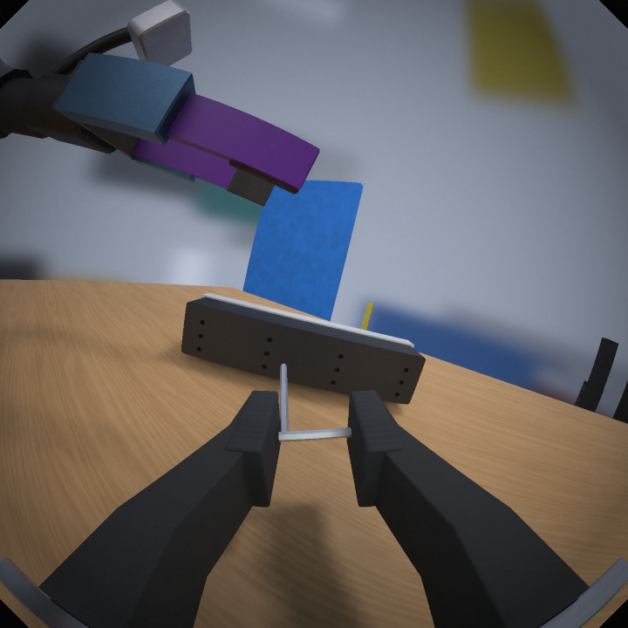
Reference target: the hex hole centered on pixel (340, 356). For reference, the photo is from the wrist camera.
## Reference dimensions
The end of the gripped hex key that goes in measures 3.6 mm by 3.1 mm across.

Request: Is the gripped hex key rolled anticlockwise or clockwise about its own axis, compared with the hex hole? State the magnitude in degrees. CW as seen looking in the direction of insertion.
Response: Can't tell exactly from this view: somewhere between 13 degrees clockwise and 36 degrees anticlockwise. I'd look again from closer, or from another side.
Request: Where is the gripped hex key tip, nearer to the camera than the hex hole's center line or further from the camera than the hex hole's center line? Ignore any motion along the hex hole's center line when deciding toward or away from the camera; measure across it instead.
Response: Nearer
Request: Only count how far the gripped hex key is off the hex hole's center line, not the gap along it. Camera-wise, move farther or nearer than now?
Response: Farther
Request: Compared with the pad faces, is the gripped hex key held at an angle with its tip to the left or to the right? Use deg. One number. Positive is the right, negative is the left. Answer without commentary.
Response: -6
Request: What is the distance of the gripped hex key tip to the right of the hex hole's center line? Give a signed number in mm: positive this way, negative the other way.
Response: -36
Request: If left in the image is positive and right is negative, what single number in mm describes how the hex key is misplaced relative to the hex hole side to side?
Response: +36 mm
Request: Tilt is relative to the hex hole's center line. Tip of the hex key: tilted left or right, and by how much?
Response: Left by 6°
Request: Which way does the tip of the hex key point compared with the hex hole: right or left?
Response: Left
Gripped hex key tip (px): (283, 366)
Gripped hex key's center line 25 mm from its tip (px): (283, 385)
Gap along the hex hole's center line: 41 mm
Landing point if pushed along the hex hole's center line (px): (289, 345)
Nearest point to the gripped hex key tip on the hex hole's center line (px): (347, 379)
